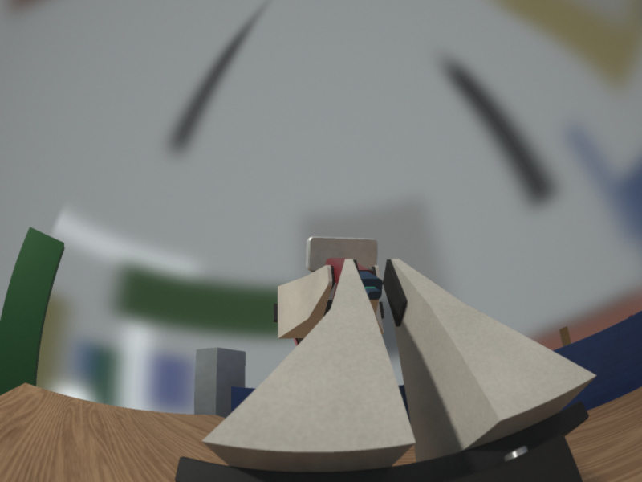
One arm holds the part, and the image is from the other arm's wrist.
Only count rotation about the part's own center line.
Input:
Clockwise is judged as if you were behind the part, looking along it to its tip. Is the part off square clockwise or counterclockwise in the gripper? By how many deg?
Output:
0°
